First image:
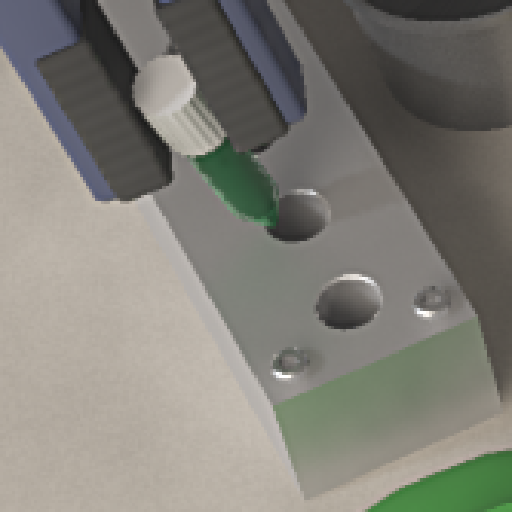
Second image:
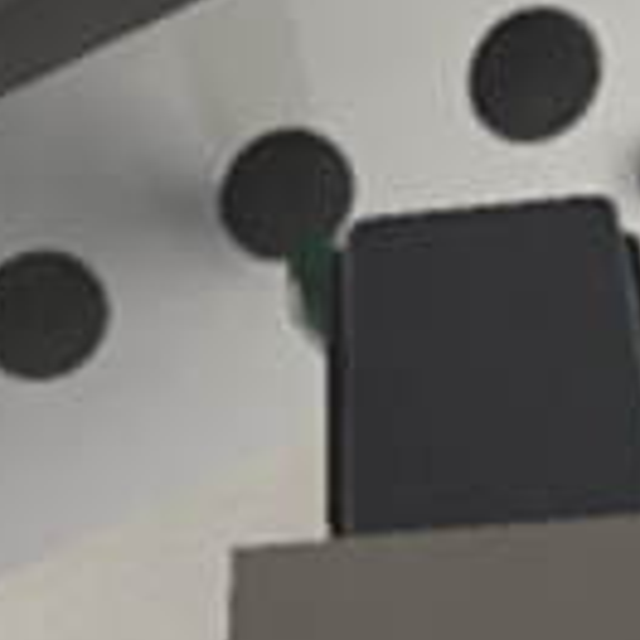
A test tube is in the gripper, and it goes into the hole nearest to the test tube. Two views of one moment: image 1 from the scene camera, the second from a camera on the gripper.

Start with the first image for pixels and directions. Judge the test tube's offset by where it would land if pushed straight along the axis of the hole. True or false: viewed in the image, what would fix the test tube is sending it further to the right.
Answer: True

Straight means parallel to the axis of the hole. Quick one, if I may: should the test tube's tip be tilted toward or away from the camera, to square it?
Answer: Toward

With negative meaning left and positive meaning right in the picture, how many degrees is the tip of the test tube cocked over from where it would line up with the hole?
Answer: 12°
